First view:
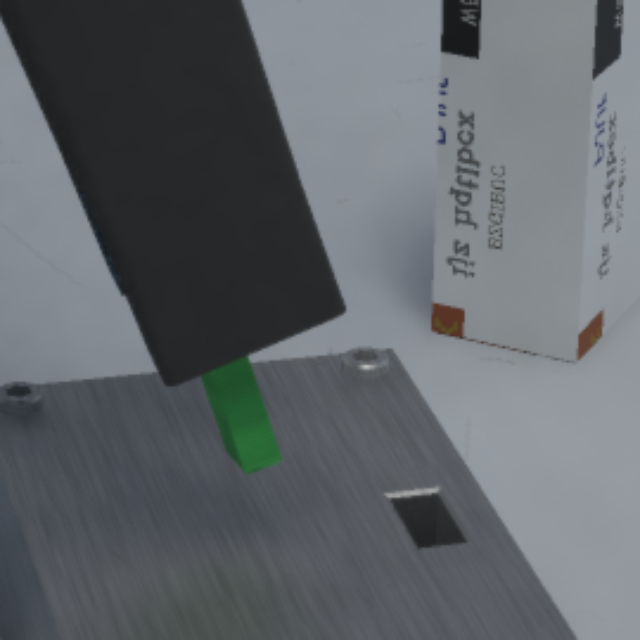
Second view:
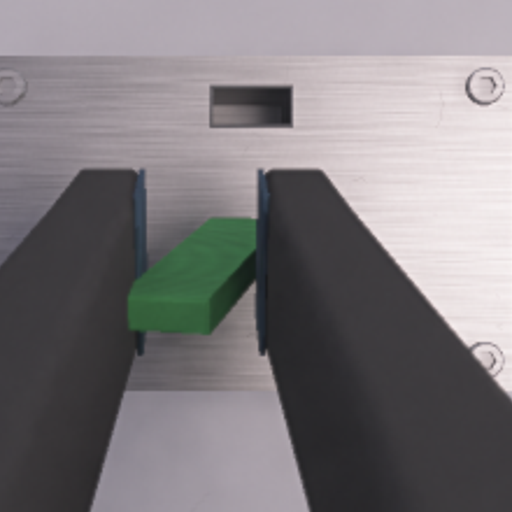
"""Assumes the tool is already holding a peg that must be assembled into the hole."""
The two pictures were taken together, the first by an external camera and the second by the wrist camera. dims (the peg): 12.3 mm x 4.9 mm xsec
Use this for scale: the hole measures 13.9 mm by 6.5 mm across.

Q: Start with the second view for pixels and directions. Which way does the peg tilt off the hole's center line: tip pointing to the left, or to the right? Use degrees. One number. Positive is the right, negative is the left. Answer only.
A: 16

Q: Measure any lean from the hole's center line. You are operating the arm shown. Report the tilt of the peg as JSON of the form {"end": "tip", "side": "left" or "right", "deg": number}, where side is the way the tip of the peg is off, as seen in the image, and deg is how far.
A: {"end": "tip", "side": "right", "deg": 16}

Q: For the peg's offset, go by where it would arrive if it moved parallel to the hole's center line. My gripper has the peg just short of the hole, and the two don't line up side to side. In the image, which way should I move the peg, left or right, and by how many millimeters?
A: Right, 1.1 mm

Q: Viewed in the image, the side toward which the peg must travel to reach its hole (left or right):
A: Right

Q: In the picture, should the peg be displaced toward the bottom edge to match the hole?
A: No

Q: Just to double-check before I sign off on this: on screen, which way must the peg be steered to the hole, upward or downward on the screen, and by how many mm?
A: Upward, 22.5 mm

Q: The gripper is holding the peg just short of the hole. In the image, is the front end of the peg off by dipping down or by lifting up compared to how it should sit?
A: up

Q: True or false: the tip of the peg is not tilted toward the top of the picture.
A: False
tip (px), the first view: [255, 459]
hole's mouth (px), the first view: [428, 517]
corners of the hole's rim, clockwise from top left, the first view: [389, 494], [437, 489], [468, 540], [419, 546]
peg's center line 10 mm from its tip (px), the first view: [230, 385]
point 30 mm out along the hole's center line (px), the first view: [435, 305]
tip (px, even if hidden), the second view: [247, 231]
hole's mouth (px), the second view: [251, 106]
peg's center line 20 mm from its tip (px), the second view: [216, 262]
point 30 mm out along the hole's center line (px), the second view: [259, 79]
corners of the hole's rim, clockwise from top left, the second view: [212, 88], [290, 88], [290, 124], [212, 124]
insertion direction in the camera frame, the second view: [0.00, 0.00, 1.00]
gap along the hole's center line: 10.6 mm
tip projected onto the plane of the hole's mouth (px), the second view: [245, 233]
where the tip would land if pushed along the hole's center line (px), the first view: [254, 533]
